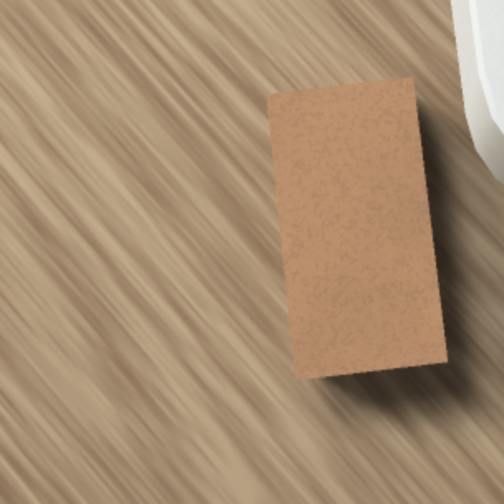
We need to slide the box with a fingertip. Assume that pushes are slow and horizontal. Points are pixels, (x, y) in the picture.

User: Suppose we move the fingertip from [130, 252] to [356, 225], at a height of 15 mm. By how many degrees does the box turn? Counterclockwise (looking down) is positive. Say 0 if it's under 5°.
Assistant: 0

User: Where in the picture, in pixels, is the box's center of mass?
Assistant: [358, 227]
